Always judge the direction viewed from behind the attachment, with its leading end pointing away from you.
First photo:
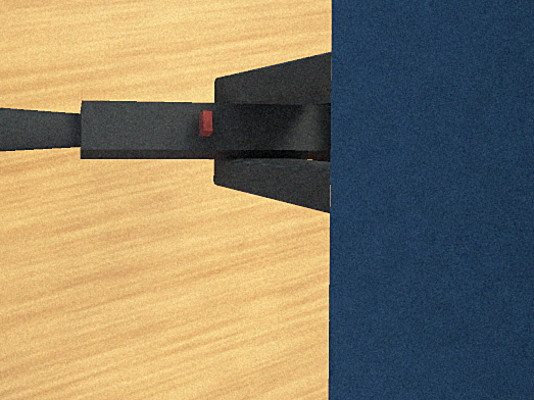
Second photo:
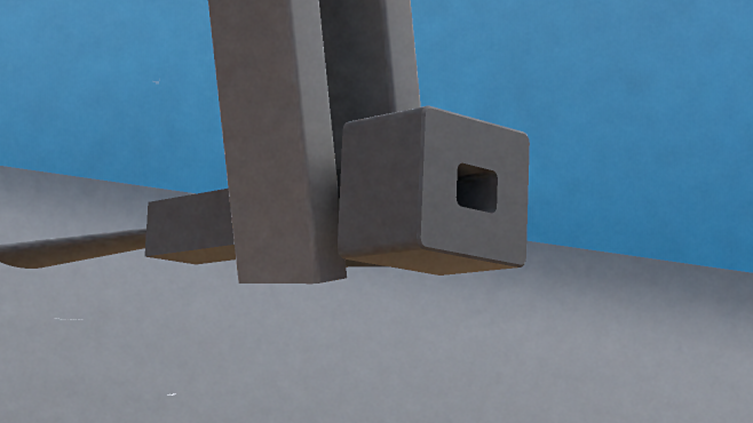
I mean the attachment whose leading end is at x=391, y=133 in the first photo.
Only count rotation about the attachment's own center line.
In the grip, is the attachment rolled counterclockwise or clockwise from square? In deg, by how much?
15° counterclockwise
